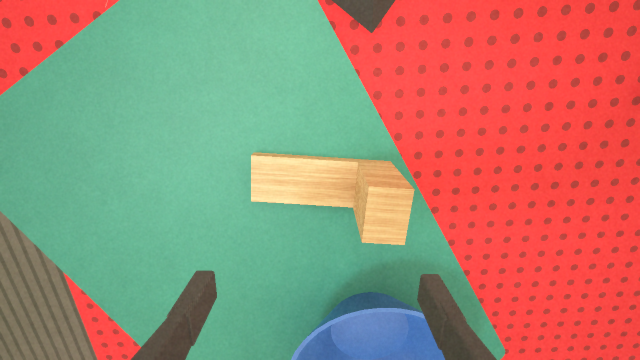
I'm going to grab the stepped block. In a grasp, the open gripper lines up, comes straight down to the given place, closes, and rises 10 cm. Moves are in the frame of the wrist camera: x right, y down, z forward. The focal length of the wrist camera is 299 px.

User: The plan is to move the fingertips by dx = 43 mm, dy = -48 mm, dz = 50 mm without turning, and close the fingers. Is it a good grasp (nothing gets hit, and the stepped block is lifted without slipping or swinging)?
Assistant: Yes.

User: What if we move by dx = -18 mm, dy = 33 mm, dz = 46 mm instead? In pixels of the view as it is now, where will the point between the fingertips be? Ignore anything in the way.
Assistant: [290, 311]

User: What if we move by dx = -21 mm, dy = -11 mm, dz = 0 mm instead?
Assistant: [275, 263]
